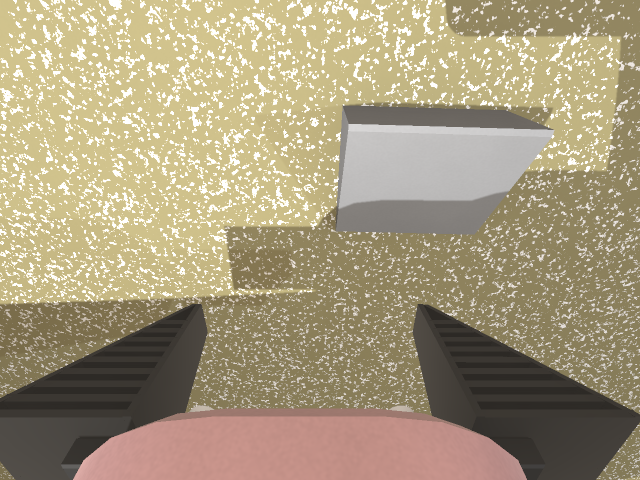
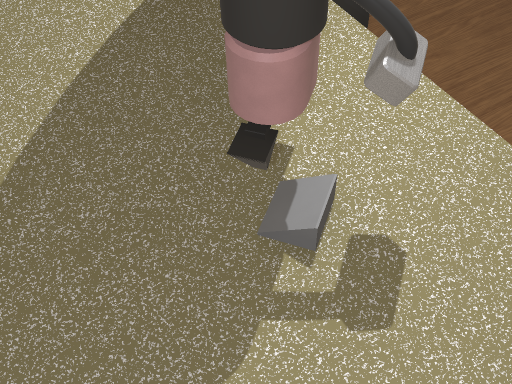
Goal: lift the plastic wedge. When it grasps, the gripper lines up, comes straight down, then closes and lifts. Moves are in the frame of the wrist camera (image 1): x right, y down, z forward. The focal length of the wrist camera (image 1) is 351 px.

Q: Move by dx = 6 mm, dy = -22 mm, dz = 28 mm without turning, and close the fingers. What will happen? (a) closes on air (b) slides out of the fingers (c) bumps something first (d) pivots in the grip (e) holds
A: a

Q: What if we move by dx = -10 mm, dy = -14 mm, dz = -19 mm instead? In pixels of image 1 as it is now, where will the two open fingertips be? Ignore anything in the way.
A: (142, 281) and (395, 281)

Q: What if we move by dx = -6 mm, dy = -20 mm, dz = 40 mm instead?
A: (221, 252) and (376, 253)

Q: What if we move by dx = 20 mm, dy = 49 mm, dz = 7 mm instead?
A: (269, 455) and (467, 455)
